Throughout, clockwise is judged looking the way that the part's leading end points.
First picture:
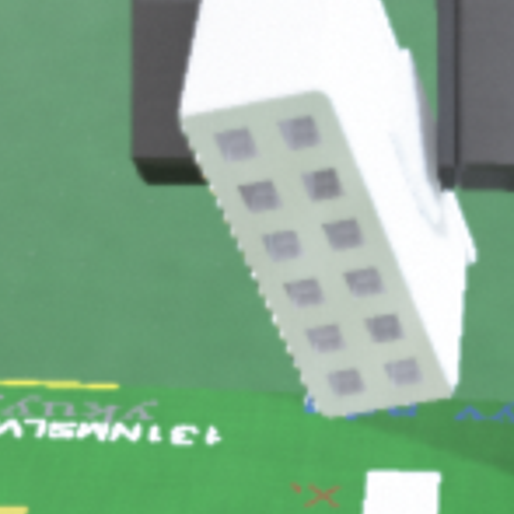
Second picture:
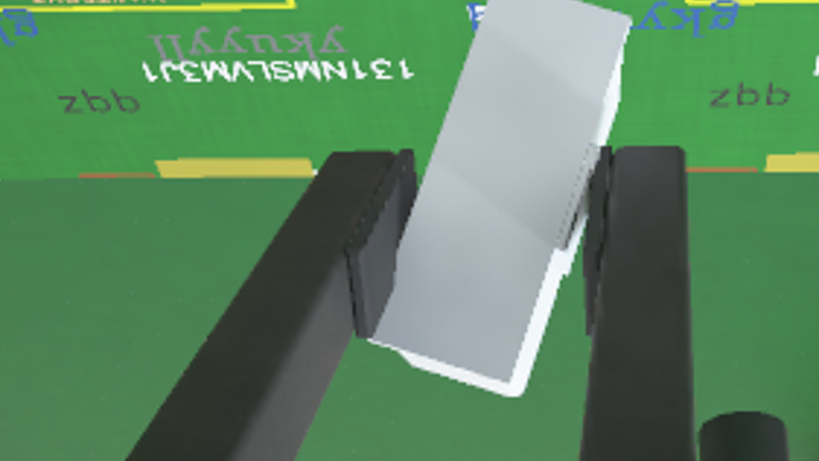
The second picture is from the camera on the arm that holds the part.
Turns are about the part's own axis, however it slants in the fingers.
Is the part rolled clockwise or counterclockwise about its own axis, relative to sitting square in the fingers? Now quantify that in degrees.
Clockwise, 18 degrees
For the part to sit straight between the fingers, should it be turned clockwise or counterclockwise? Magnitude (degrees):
Counterclockwise, 18 degrees
